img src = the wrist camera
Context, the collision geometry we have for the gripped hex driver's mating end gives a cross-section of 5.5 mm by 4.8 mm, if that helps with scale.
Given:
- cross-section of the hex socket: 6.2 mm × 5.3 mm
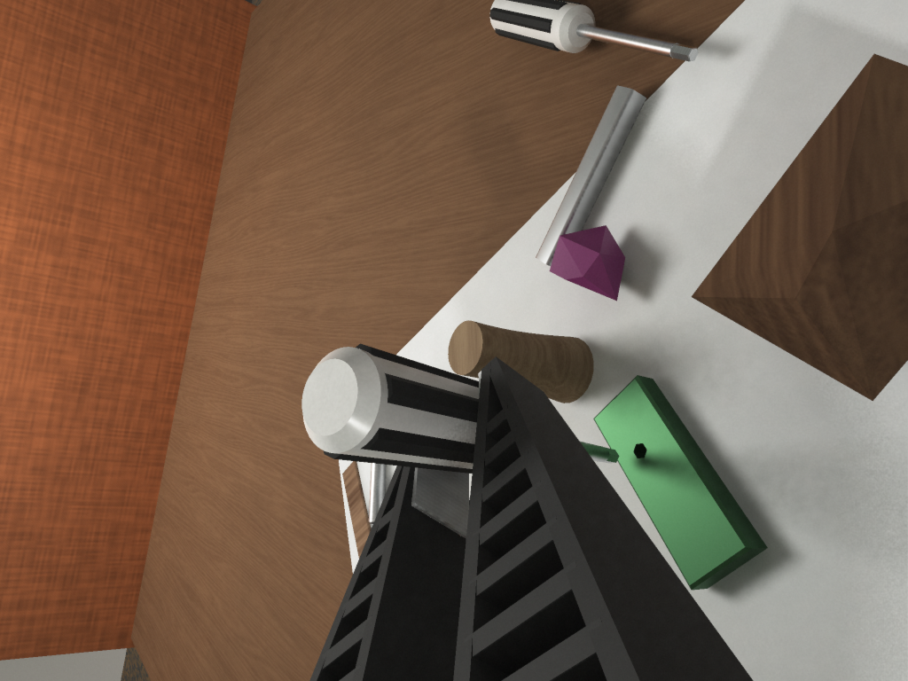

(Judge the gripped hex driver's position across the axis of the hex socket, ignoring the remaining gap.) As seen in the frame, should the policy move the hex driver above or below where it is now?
Above
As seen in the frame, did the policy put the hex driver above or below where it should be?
Below
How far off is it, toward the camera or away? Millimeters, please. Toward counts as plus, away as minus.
-7 mm
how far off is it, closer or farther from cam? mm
farther, 7 mm
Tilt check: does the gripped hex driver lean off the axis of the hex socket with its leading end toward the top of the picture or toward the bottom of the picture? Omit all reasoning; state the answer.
down
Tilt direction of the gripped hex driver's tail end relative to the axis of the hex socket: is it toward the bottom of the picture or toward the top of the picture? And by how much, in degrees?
up, 2°
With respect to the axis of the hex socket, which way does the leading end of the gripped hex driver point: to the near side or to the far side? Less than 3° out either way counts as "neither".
far side
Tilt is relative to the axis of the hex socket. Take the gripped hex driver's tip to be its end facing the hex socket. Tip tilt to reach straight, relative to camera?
18° toward the camera.
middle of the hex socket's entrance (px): (640, 450)
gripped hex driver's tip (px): (612, 456)
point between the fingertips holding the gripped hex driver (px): (473, 417)
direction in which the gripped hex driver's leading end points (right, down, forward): [0.56, 0.22, 0.80]
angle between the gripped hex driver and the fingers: 55°
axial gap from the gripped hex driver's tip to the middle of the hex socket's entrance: 7 mm
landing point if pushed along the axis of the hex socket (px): (624, 457)
